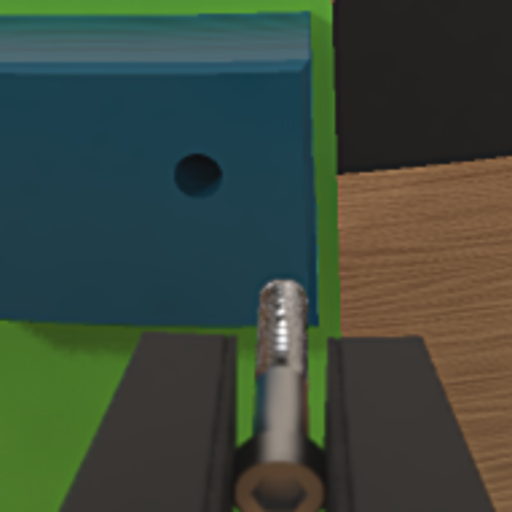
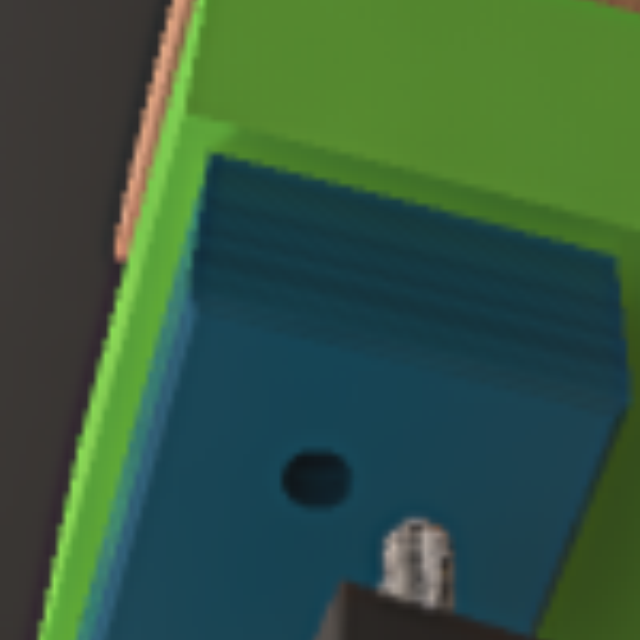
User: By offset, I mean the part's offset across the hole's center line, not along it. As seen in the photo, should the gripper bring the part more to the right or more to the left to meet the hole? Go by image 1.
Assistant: It should bring it more to the left.
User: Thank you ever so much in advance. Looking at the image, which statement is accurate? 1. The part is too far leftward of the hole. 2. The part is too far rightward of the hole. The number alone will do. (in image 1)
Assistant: 2
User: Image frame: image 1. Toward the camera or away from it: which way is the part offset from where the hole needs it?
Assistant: Away
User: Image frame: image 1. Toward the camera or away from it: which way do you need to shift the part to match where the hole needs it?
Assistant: Toward
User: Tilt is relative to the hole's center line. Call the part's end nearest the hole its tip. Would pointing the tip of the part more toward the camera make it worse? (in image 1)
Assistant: No
